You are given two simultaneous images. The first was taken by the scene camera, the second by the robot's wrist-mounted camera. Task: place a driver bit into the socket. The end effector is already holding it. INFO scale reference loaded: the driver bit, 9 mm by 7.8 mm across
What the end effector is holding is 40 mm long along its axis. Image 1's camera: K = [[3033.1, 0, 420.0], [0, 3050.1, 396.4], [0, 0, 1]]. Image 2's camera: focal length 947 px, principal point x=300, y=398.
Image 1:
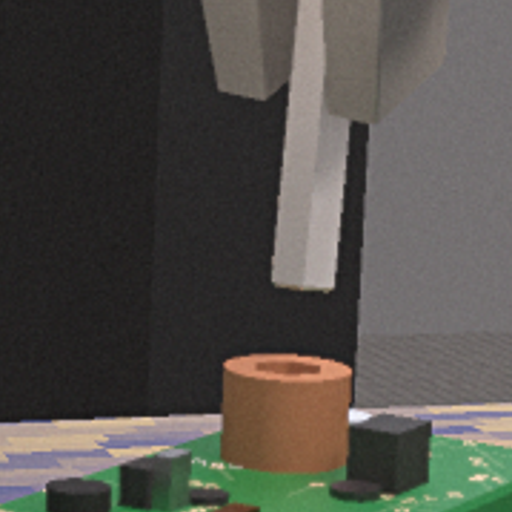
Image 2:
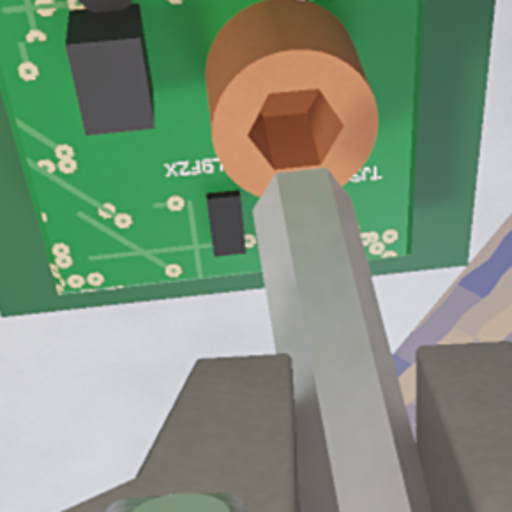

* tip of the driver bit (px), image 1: x=302, y=287
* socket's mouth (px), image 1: x=287, y=367
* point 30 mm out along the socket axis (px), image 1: x=299, y=132
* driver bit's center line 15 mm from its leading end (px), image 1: x=313, y=169
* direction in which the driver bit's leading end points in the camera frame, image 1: [-0.10, 0.99, 0.11]
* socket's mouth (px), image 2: x=295, y=130
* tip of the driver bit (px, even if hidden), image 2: x=301, y=201
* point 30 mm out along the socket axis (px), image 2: x=343, y=330
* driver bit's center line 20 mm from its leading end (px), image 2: x=336, y=366
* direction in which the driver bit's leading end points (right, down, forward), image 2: [-0.13, -0.77, 0.62]
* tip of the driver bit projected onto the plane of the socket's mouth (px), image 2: x=288, y=143
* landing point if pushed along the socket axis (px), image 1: x=298, y=367
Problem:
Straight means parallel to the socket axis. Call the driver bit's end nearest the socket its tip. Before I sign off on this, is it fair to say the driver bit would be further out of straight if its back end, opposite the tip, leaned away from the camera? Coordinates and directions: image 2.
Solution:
Yes
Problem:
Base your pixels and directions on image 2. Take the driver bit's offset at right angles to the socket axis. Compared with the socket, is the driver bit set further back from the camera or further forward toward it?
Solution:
Further back
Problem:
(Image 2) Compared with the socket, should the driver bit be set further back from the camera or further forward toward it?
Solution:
Further forward
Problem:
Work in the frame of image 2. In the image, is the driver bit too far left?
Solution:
Yes
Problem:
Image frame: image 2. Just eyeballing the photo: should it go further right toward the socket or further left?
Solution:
It should go further right.
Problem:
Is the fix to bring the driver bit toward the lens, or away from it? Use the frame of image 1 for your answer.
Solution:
Toward the lens, 1 mm.
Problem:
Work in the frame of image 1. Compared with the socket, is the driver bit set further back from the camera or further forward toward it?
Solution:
Further back
